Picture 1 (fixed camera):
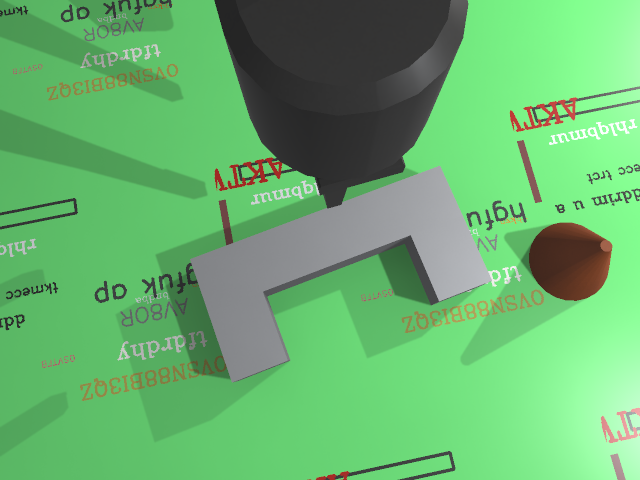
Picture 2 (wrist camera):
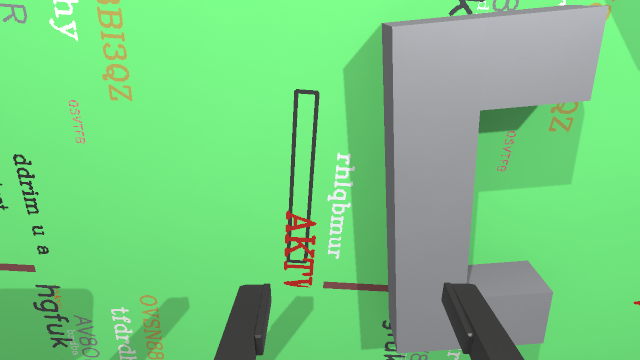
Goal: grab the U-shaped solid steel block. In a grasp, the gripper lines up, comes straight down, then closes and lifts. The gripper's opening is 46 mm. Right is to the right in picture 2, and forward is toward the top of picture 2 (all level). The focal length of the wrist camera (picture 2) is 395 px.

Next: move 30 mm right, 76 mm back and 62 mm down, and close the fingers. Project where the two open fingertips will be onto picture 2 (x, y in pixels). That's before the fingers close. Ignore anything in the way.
(353, 329) and (447, 328)

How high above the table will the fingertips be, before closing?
5 mm

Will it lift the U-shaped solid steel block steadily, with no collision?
No

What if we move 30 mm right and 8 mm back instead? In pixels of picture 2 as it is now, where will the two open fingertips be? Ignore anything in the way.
(382, 315) and (547, 314)

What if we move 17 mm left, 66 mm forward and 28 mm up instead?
(100, 46) and (438, 45)
